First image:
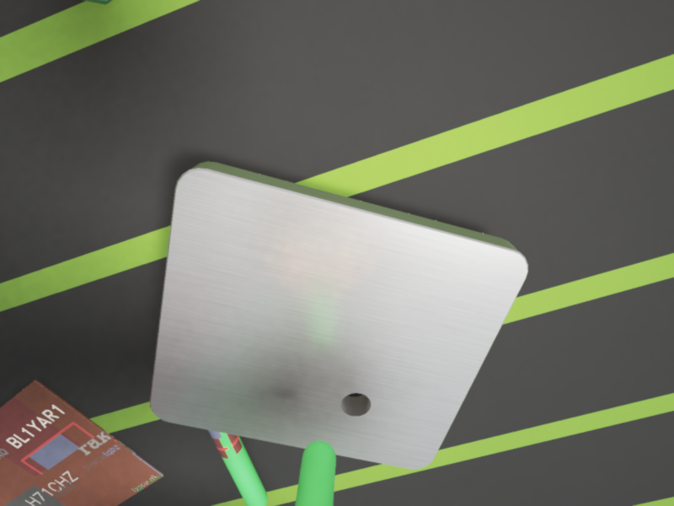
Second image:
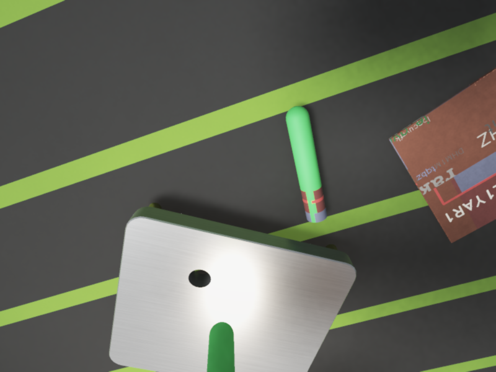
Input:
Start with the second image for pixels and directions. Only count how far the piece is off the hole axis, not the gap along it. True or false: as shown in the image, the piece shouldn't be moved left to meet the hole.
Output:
False
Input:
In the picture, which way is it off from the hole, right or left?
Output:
right
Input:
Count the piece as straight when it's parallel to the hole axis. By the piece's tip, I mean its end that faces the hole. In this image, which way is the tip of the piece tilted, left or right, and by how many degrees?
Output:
Left, 3 degrees
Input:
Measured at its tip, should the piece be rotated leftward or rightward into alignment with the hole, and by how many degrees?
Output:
Rightward, 3°
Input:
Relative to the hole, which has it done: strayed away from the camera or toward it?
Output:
away
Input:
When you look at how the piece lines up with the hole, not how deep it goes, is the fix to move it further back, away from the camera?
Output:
No
